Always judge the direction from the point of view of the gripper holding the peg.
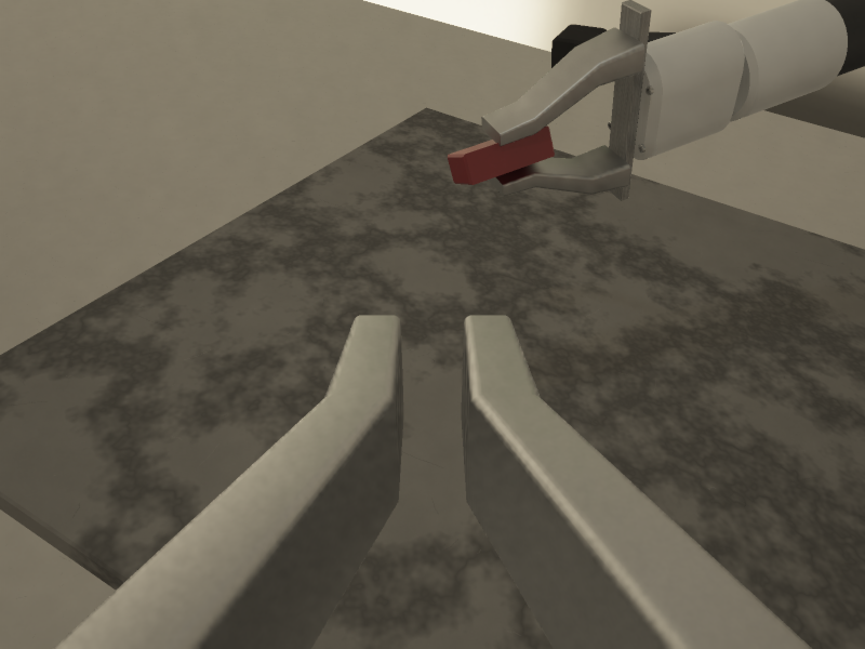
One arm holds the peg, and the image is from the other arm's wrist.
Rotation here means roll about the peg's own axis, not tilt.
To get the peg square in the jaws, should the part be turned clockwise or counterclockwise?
Counterclockwise
